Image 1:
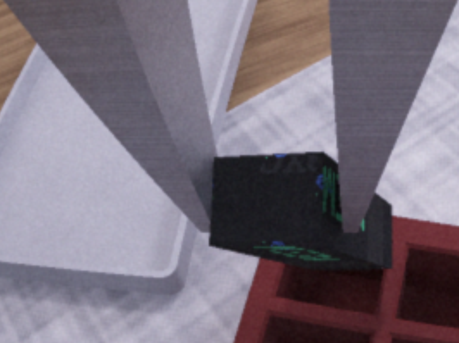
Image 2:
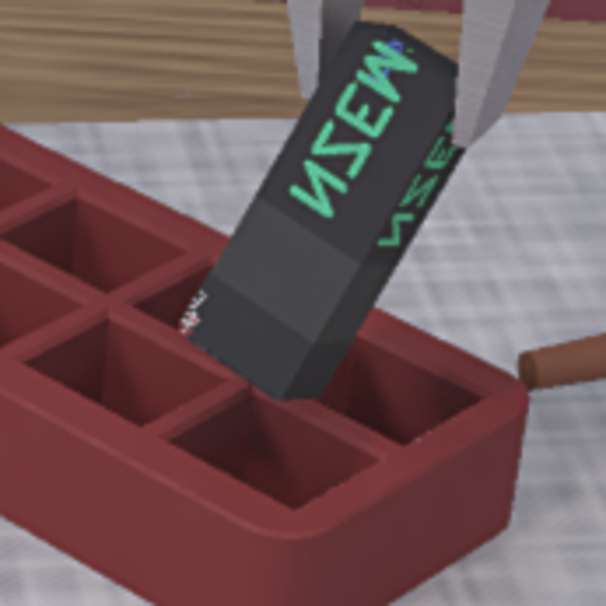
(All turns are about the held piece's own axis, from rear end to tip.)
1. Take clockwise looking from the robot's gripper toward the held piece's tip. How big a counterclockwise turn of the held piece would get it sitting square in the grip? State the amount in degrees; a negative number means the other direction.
1
